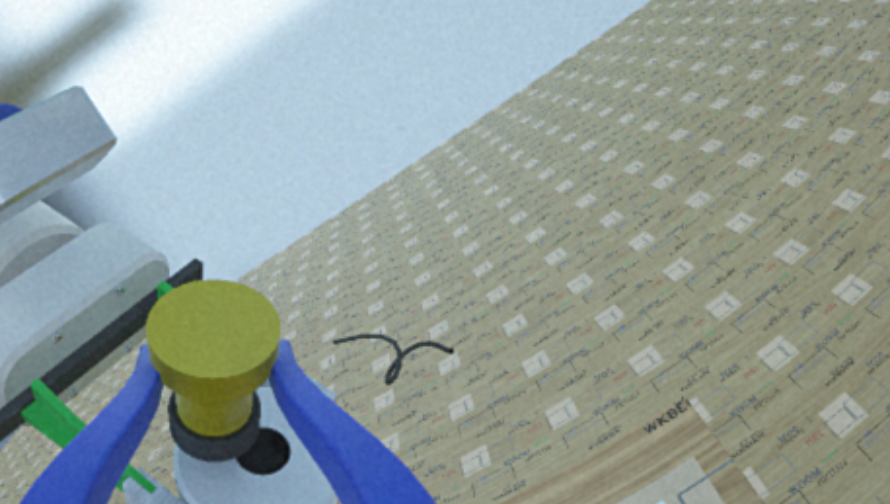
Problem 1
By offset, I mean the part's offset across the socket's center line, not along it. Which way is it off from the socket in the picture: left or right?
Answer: Left
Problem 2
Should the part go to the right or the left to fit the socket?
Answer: It should go to the right.
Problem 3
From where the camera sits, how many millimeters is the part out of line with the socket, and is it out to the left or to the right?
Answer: 16.6 mm, to the left
